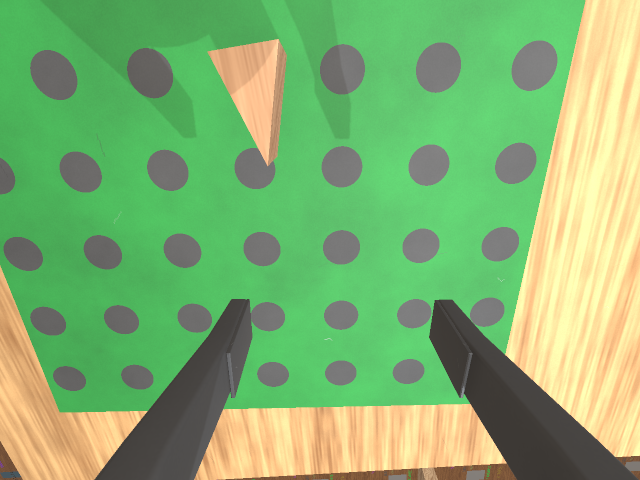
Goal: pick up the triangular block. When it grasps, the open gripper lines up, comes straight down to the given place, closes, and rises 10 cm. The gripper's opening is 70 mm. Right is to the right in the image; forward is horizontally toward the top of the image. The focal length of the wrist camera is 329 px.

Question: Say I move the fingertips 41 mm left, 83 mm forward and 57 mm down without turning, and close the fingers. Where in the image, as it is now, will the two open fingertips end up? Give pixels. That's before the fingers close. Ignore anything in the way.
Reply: [171, 92] and [323, 93]

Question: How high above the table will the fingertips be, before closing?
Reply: 44 mm

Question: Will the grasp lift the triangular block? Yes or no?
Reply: No
